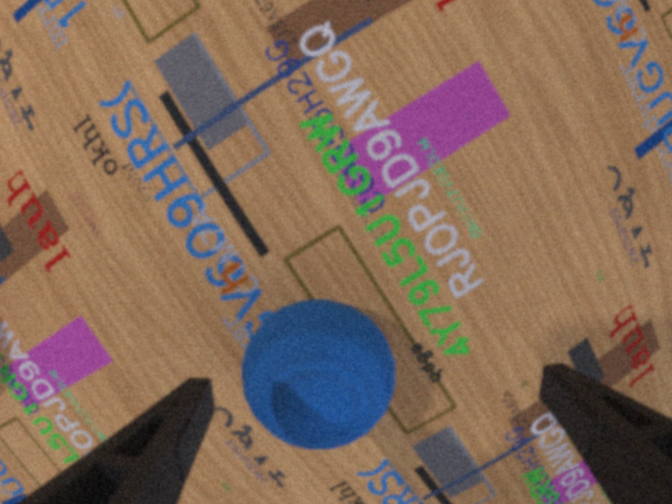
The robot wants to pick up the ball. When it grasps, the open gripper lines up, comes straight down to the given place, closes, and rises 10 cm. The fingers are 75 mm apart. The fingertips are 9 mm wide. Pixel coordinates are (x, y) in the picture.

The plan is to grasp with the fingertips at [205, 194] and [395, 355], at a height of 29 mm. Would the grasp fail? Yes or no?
Yes
